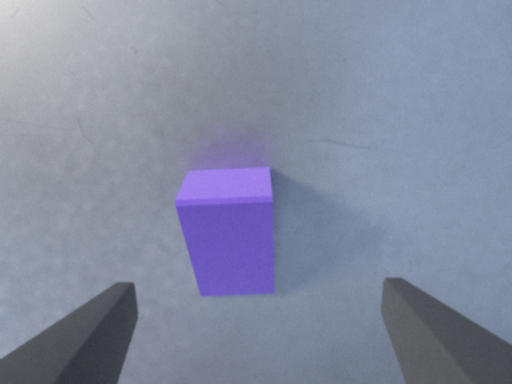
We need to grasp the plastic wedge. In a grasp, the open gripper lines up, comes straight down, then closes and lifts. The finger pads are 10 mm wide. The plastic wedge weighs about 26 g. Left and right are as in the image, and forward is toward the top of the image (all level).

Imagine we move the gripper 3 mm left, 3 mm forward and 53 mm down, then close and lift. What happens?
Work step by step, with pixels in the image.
Open fingertips: (165, 208) and (334, 206)
Their height above the table: 12 mm
Way in: clear.
The fingers overlap it by 18 mm from their tips.
Width at the pads: 31 mm
Once gripped, the pads press on it head-on.
Weight: about 26 g
Center of mass: (231, 227), 8 mm horizontally from the middle of where it's gripped
The pads can hold that.
Answer: It's held firmly, and lifts cleanly.

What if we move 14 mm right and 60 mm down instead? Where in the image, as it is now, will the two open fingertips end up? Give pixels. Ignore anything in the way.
(213, 209) and (374, 207)

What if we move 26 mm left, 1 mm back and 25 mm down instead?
(73, 255) and (274, 251)
